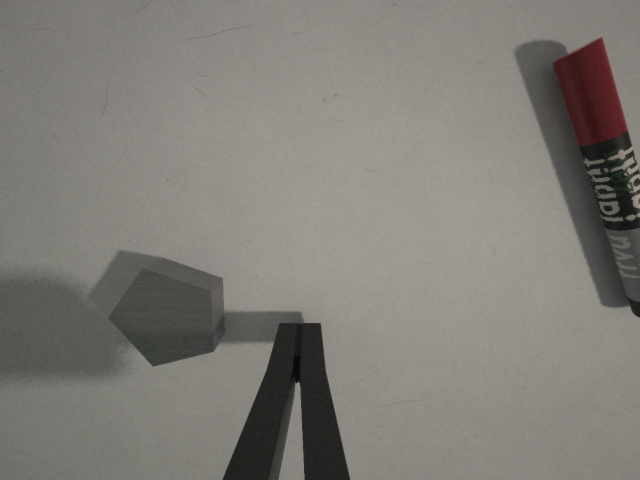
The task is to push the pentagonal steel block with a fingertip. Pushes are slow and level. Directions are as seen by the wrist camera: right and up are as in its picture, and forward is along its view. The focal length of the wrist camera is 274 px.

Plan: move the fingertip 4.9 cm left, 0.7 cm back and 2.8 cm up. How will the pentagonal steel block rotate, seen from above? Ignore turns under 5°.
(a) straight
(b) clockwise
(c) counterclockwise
c

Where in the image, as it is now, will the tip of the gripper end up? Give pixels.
(205, 286)

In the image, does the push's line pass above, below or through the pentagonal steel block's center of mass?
Above it
